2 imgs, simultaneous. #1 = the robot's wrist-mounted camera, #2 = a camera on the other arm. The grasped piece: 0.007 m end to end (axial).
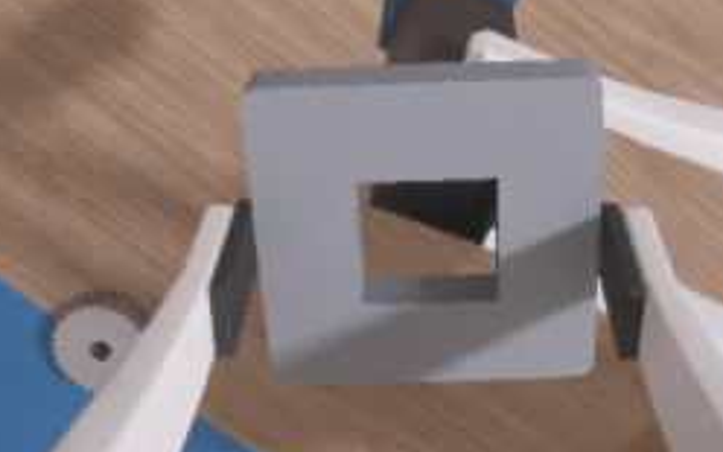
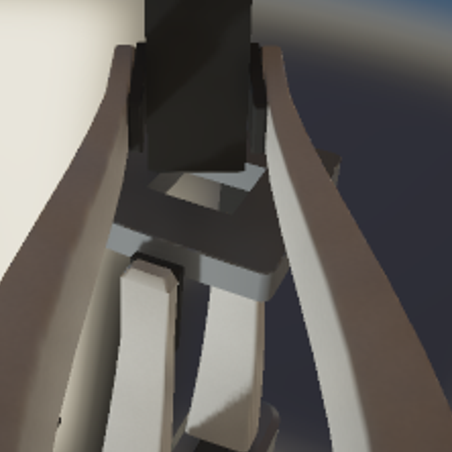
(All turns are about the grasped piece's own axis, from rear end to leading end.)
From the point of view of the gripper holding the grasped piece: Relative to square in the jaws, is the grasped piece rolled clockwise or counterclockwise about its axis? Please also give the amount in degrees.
2 deg counterclockwise
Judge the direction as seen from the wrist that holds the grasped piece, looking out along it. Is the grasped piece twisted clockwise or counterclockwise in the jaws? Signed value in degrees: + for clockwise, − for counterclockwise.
-2
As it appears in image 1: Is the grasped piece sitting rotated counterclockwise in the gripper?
yes
